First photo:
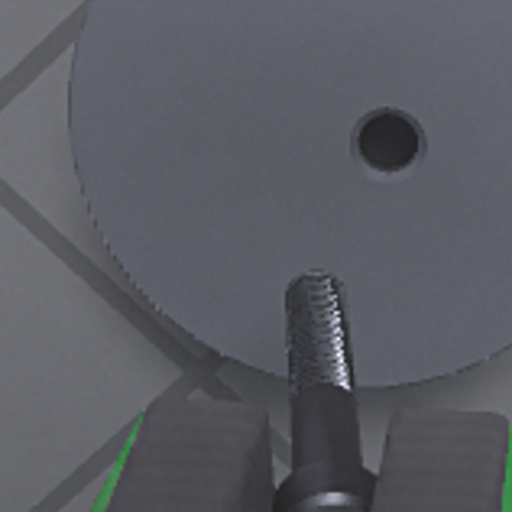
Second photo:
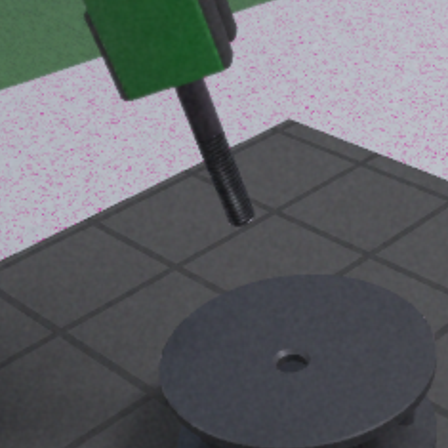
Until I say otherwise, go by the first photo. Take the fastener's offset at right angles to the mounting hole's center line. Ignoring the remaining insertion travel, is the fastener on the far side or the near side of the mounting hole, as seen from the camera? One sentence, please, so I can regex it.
It is on the far side.

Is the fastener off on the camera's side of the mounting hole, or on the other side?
the other side

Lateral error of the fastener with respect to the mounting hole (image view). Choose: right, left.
Left

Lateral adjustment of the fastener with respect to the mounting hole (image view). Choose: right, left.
Right

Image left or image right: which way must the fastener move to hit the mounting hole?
Image right

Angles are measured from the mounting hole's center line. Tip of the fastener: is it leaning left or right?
Left.

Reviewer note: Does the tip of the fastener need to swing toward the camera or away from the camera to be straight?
The tip needs to swing 10° away from the camera.
